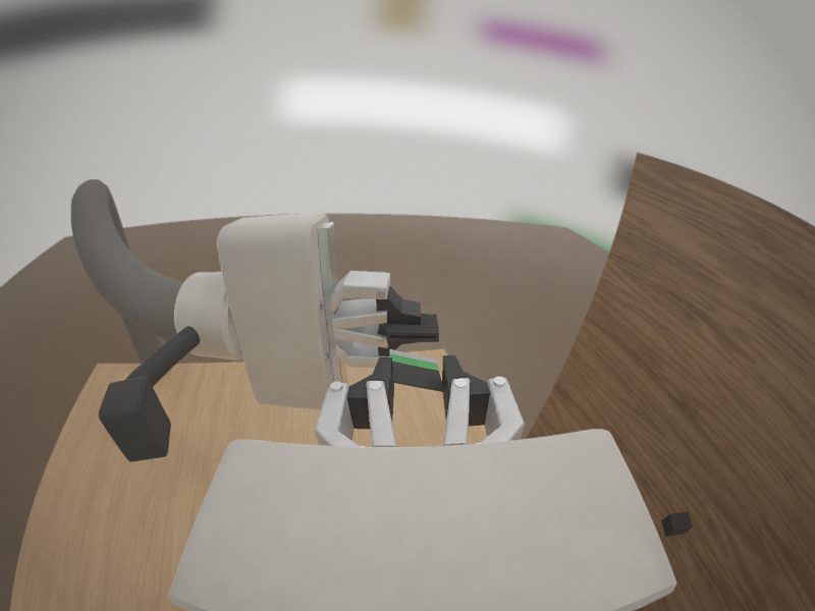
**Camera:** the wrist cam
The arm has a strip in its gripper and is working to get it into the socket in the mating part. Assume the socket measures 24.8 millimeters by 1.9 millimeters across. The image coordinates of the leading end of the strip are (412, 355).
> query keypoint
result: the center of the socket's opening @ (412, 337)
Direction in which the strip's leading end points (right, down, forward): [-0.09, -0.42, 0.90]
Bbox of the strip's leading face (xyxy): [389, 349, 435, 360]
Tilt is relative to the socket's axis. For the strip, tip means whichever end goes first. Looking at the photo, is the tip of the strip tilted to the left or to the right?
To the left.
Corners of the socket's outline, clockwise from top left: (390, 335), (435, 336), (435, 339), (390, 338)
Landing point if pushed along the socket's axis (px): (412, 334)
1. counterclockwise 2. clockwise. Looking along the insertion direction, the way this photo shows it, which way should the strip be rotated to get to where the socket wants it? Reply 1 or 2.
1
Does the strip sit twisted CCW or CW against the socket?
It sits twisted 17.4° CW.
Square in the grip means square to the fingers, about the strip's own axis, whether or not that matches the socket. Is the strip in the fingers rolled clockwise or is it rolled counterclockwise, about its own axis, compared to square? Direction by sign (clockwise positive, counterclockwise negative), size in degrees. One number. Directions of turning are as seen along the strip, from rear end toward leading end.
+20.1
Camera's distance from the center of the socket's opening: 18.1 cm
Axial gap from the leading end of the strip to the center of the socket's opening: 20 mm
